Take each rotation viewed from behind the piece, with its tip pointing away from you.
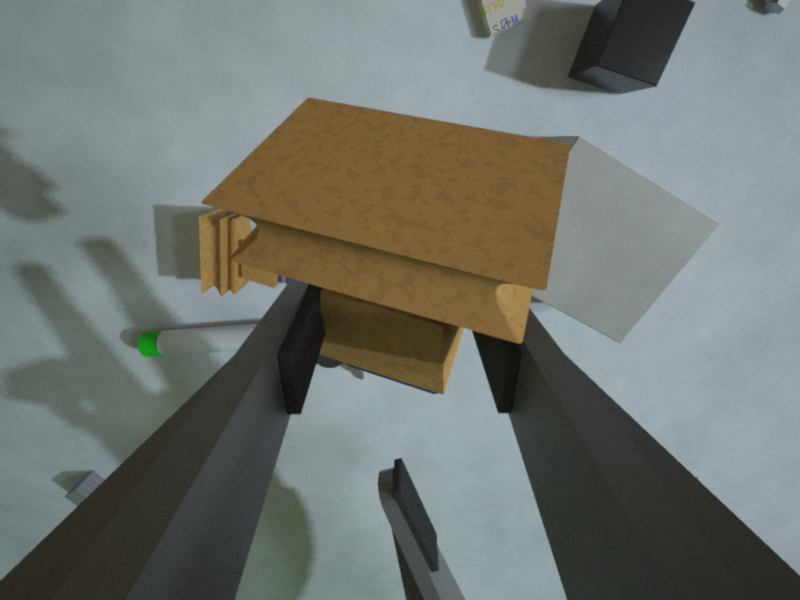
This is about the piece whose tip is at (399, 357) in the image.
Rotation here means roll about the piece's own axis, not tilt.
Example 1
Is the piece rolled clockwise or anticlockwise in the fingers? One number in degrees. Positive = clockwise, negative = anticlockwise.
20
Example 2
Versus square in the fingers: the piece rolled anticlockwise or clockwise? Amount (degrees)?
20° clockwise
